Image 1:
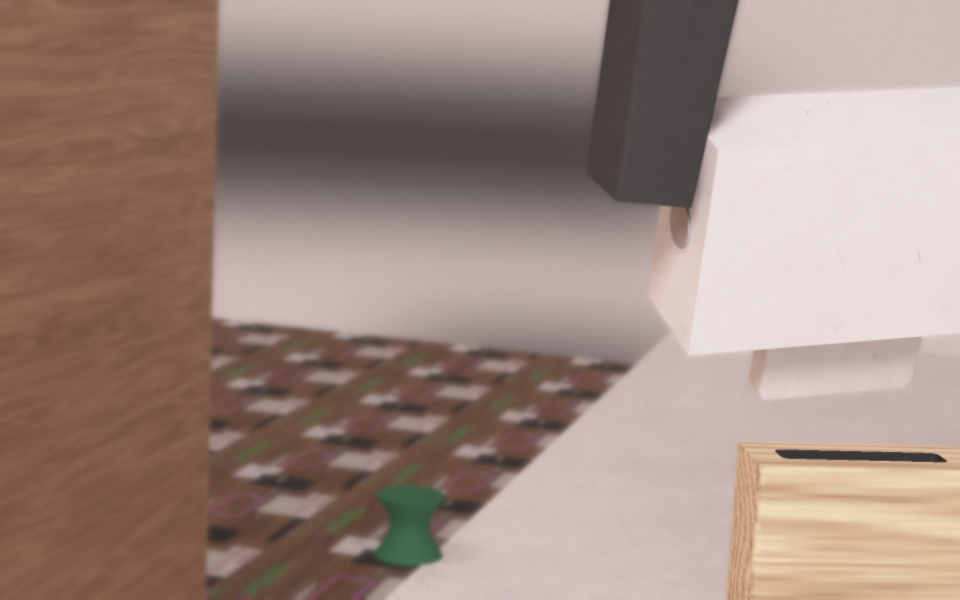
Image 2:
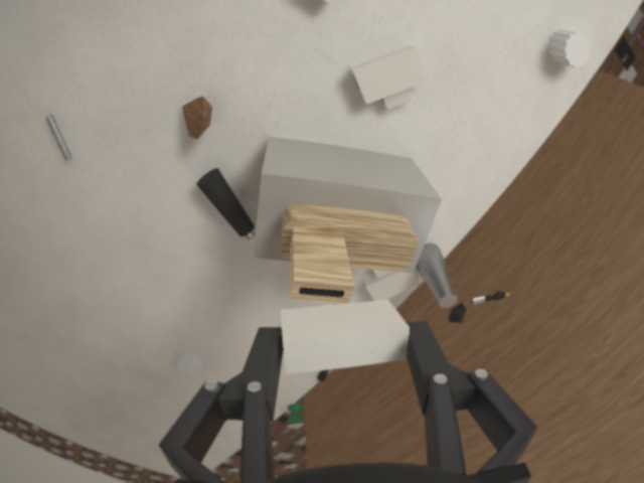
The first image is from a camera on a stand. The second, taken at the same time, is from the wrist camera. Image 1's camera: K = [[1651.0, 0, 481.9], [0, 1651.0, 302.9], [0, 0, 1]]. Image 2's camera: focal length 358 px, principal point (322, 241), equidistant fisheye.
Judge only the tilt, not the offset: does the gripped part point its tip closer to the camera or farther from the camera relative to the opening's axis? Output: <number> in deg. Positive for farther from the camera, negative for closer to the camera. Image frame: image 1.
+19.3

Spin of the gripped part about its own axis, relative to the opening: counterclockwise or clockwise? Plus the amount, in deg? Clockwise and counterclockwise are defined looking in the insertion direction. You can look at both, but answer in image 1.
counterclockwise, 10.0 deg

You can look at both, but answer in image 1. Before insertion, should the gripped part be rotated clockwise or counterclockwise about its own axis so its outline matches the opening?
clockwise

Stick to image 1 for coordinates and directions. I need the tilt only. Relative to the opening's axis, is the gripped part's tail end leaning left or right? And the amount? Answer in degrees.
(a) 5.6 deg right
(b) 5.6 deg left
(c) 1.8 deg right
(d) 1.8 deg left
a

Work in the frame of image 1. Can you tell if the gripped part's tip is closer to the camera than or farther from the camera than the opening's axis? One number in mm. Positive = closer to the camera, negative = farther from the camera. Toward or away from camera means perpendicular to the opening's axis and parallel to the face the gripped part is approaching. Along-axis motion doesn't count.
0

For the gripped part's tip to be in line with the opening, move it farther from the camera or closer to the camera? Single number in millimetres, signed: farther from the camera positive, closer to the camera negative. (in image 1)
0

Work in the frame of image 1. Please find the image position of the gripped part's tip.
(829, 384)

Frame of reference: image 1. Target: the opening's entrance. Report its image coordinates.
(860, 455)

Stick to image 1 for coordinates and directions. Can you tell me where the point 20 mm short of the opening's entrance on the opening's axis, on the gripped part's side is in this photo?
(874, 309)

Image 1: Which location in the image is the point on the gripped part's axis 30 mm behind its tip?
(870, 184)

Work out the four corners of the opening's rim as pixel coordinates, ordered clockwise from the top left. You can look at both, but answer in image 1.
(773, 449), (936, 453), (949, 462), (782, 458)

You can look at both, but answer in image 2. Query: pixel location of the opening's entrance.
(321, 292)

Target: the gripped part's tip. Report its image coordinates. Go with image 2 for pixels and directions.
(331, 308)

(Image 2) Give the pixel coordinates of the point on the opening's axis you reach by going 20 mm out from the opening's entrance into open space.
(324, 321)

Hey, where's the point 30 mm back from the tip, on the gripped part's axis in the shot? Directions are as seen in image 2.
(343, 339)

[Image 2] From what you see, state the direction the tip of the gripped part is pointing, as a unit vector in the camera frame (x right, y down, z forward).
[-0.14, -0.26, 0.96]

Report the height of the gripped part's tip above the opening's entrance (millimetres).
9 mm

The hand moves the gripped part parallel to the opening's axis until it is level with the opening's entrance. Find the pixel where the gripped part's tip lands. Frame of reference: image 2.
(330, 295)

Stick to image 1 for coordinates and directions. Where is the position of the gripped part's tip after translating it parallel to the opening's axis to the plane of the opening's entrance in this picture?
(823, 451)
